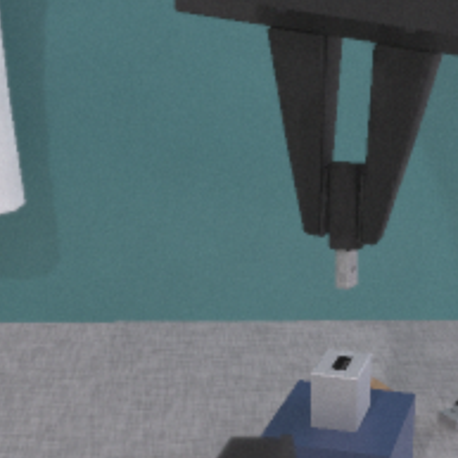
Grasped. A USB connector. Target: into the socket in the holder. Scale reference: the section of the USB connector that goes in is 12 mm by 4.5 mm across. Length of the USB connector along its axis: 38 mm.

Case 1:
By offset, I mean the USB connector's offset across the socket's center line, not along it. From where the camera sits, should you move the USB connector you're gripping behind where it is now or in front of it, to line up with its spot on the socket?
Behind
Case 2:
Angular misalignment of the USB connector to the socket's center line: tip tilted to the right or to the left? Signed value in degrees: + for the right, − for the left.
0
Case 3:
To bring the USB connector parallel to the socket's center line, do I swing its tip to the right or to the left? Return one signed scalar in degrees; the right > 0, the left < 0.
0
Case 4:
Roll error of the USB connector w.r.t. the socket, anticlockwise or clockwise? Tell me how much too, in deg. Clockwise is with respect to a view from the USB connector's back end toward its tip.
Can't tell exactly from this view: probably between 23 degrees clockwise and 7 degrees anticlockwise. I'd look again from closer, or from another side.
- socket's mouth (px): (341, 363)
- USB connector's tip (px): (346, 286)
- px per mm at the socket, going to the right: 2.9
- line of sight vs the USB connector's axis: 83 degrees
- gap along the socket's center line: 28.1 mm
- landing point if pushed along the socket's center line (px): (345, 367)
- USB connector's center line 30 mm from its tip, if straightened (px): (347, 191)
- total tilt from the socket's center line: 11 degrees
